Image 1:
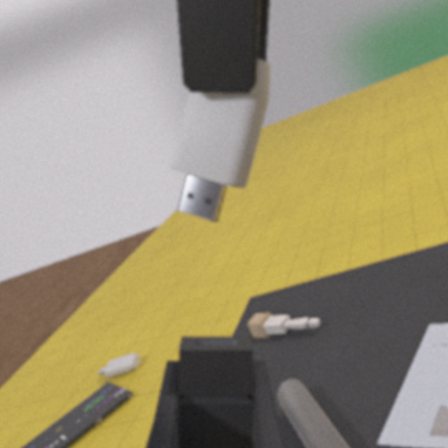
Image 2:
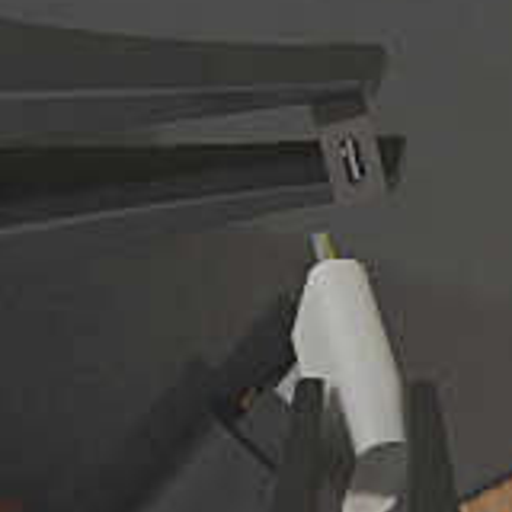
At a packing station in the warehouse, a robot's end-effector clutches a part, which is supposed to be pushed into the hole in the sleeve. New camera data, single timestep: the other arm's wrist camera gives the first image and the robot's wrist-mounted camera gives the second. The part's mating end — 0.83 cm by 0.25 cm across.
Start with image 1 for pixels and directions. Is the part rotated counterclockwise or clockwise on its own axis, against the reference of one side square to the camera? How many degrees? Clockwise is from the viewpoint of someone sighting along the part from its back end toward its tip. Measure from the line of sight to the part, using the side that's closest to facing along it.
clockwise, 22 degrees
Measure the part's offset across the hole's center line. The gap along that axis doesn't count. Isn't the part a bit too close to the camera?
Yes
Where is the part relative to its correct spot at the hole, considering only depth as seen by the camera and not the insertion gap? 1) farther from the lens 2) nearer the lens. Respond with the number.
2
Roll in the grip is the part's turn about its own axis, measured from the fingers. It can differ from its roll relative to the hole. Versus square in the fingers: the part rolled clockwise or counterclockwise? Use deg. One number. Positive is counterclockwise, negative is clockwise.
-12
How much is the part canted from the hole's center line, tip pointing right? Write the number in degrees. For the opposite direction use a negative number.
-15
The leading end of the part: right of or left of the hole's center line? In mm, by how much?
left, 3 mm
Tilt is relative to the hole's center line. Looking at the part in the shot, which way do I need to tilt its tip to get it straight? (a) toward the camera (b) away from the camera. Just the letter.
b
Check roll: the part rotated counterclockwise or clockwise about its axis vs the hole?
clockwise
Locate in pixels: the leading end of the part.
(197, 216)
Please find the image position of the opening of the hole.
(215, 342)
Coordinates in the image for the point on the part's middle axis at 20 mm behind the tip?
(225, 110)
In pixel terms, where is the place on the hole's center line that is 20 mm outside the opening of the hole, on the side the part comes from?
(215, 236)
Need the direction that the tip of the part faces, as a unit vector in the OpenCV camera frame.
[-0.26, 0.96, -0.10]
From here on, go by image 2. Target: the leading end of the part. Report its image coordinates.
(315, 255)
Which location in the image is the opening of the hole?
(353, 162)
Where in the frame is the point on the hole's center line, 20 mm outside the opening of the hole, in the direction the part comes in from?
(376, 238)
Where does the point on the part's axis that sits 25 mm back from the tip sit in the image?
(364, 437)
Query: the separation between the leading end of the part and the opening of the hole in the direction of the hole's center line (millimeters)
25 mm
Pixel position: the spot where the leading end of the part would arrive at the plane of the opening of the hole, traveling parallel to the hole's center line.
(294, 157)
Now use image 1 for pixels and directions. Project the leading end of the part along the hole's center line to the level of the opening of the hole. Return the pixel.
(196, 358)
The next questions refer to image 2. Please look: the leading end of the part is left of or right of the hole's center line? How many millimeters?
left, 8 mm
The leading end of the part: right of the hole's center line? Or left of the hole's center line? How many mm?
left, 8 mm
